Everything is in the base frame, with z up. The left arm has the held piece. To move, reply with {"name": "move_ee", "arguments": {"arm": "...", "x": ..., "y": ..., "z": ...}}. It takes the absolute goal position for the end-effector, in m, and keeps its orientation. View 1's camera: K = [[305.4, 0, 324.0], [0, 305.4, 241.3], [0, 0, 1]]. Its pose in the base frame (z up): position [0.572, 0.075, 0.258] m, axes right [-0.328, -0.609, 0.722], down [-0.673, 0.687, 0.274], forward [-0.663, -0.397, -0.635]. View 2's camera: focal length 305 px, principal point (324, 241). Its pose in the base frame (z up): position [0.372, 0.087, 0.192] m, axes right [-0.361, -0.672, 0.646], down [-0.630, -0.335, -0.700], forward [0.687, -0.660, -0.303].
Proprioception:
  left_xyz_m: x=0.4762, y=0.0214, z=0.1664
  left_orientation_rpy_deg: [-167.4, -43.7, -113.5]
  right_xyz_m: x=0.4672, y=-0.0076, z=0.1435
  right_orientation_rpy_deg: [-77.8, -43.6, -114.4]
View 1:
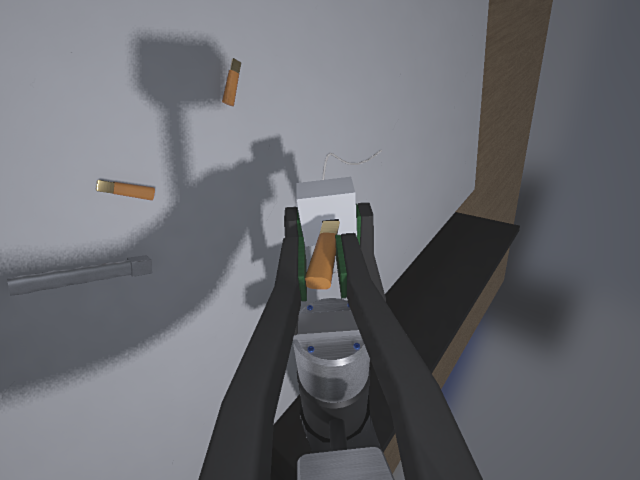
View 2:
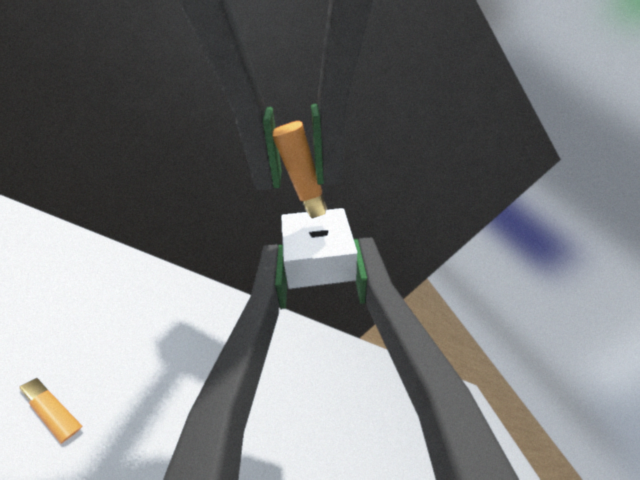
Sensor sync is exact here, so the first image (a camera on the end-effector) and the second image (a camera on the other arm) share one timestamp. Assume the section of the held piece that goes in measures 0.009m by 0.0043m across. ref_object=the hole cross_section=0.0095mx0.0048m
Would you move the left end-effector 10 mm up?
{"name": "move_ee", "arguments": {"arm": "left", "x": 0.4762, "y": 0.0214, "z": 0.1764}}
